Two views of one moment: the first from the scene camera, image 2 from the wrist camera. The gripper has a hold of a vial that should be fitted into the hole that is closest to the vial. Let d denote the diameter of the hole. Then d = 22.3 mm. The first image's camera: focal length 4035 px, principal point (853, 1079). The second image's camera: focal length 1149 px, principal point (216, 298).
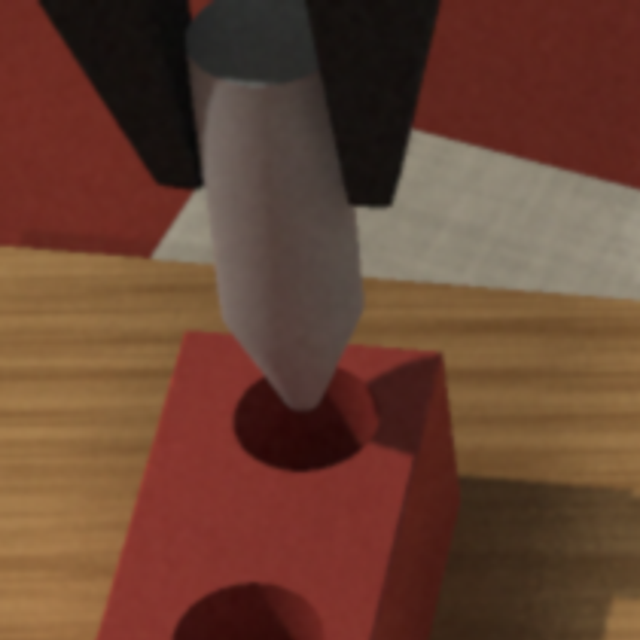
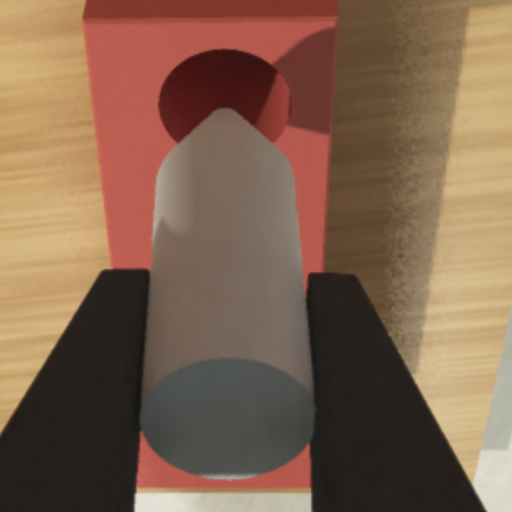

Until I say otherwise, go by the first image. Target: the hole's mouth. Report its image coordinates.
(306, 417)
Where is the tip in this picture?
(303, 398)
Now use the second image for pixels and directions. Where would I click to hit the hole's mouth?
(224, 106)
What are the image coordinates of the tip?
(224, 121)
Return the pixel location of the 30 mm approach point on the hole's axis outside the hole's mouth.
(222, 222)
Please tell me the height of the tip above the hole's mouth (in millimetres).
4 mm
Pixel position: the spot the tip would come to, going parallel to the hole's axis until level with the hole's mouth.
(225, 107)
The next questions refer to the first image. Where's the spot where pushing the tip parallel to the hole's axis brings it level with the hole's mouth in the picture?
(306, 417)
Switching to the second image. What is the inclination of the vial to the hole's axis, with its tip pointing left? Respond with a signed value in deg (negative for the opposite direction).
1.1
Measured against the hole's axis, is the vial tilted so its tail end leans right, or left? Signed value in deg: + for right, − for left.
1.1
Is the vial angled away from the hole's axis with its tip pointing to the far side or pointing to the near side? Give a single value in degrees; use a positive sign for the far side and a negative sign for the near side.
3.3
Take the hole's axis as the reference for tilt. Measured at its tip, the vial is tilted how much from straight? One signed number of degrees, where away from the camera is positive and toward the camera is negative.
+3.3°
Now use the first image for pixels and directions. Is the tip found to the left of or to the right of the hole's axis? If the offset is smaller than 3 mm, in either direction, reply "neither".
neither
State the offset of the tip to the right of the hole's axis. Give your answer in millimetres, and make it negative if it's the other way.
0
